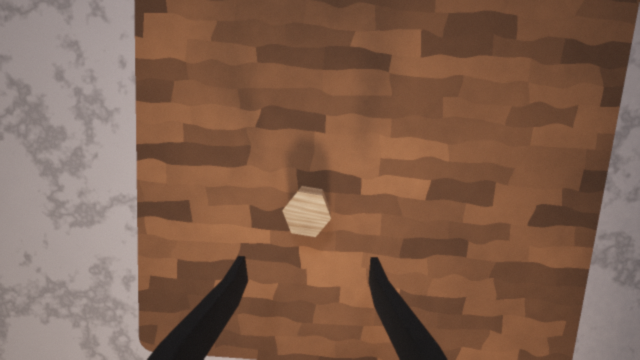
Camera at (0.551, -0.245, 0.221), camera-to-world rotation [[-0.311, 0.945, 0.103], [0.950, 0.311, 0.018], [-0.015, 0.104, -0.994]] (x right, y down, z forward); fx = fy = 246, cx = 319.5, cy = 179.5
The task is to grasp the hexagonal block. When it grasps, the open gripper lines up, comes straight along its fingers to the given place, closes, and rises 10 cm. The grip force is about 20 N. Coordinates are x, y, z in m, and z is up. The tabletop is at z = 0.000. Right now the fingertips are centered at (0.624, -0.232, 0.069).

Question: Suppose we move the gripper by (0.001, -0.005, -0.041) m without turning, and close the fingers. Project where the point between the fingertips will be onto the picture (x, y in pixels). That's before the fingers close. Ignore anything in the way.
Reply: (305, 244)

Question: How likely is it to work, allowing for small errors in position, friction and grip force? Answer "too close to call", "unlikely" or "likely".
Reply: unlikely

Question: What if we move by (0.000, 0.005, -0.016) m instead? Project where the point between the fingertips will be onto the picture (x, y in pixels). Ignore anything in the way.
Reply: (316, 261)

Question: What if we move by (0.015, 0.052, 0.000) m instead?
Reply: (376, 314)

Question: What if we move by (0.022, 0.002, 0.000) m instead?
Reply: (300, 300)

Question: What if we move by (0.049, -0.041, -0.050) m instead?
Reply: (249, 280)

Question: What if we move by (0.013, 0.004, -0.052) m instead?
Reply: (311, 256)

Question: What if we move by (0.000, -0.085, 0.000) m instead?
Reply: (181, 229)

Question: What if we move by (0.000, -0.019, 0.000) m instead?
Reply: (280, 260)
